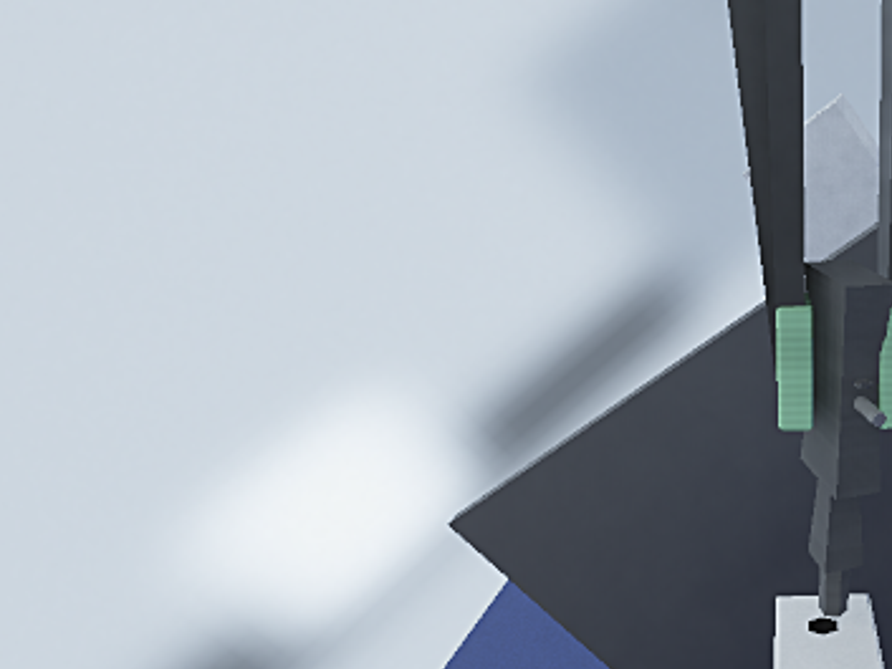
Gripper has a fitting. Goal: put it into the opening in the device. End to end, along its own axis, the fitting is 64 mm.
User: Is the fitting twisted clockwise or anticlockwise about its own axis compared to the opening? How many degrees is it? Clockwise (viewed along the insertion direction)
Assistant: Can't tell exactly from this view: somewhere between 13 degrees anticlockwise and 49 degrees anticlockwise. I'd look again from closer, or from another side.

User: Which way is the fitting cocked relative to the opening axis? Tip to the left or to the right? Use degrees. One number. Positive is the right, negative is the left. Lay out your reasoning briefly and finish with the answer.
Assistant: Tip at (833, 609)
50 mm back along its center line: (844, 360)
If it were straight, that would be at (833, 351)
The difference has a component of 10.8 px to the right
At about 6.02 px/mm, that's 10.8 / 6.02 = 1.8 mm
Its tail end leans asin(1.8 / 50) = 2° that way, so its tip points to the left
Final answer: -2

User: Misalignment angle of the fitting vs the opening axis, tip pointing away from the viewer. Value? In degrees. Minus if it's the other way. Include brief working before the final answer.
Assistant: If it were straight, the fitting would be seen about 59° from end-on
It's seen about 53° from end-on
Its tail end leans 59 - 53 = 6° toward the viewer, so its tip points away from the viewer
Final answer: +6

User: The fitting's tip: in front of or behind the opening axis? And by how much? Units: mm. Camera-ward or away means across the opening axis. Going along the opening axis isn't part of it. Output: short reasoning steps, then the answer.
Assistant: Tip at (833, 609), opening at (823, 625)
Gap along the axis ≈ 2.9 mm
Pushed straight in, it lands at (833, 622)
Its miss has a component of 3.0 px away from the viewer
Scale that way ≈ 2.87 px/mm
Offset = 3.0 / 2.87 = 1.0 mm
Final answer: Behind, 1.0 mm
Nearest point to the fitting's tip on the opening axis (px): (822, 612)
